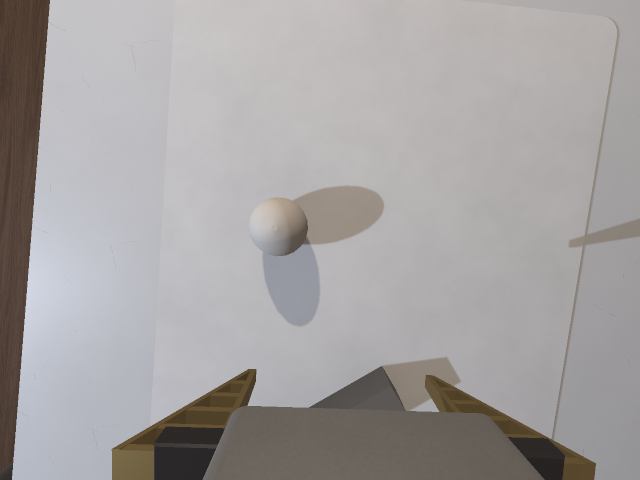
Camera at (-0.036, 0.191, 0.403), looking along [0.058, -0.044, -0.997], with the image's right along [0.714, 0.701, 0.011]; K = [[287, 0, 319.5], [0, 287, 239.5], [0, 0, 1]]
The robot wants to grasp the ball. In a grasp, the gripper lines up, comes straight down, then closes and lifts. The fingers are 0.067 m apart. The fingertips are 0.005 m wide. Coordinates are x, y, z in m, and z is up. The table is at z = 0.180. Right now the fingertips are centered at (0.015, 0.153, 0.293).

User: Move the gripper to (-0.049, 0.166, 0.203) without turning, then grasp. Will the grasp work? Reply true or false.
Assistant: true

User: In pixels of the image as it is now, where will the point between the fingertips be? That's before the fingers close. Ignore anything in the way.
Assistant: (277, 231)

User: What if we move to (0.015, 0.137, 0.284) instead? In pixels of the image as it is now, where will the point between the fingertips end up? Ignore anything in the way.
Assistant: (312, 392)

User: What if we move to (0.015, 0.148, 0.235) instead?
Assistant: (326, 331)
